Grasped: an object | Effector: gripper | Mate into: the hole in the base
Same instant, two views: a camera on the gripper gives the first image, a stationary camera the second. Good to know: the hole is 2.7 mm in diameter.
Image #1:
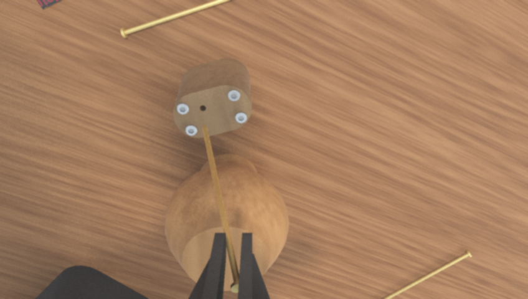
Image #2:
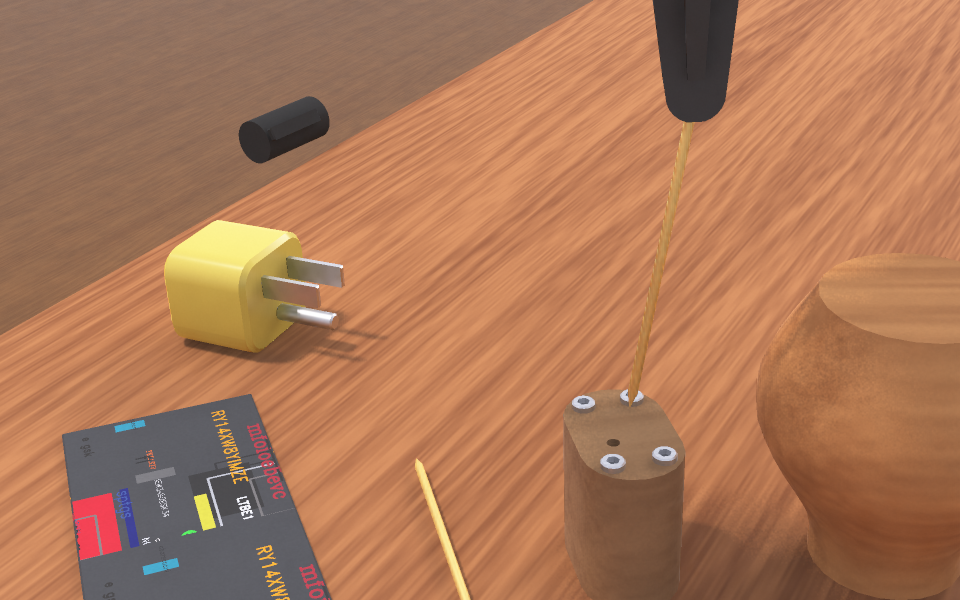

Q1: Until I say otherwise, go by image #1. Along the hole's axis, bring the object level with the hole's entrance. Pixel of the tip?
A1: (205, 115)
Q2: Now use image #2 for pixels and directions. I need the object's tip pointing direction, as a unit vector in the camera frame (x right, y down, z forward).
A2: [-0.15, 0.94, 0.31]
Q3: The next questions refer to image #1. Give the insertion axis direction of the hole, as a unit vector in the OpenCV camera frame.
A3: [-0.05, -0.52, 0.85]
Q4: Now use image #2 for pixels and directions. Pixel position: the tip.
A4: (629, 406)
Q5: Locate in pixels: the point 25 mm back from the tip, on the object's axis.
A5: (655, 285)
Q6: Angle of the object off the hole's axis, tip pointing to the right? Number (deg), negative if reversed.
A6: -10
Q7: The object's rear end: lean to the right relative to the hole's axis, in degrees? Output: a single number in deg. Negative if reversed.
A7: 10
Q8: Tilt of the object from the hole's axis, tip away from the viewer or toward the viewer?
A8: Toward
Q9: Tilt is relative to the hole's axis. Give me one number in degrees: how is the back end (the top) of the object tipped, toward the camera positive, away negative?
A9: -11°
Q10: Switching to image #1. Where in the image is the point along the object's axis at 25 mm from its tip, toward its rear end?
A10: (212, 166)
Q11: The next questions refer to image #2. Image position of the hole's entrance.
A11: (613, 442)
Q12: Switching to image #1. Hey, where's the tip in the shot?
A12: (203, 124)
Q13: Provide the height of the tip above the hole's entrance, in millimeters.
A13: 8.1
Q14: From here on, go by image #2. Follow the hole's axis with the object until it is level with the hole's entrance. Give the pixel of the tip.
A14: (629, 440)
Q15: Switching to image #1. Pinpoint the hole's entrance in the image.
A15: (202, 108)
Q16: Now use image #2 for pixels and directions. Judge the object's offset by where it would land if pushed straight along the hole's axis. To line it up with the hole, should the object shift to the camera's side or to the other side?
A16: the camera's side
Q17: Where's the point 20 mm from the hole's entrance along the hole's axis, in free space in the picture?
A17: (614, 355)
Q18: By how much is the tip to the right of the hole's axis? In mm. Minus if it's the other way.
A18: 3.1
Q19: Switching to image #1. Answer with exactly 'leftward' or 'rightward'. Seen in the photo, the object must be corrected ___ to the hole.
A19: leftward
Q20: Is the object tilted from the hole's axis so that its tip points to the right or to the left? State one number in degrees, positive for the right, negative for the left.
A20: -12
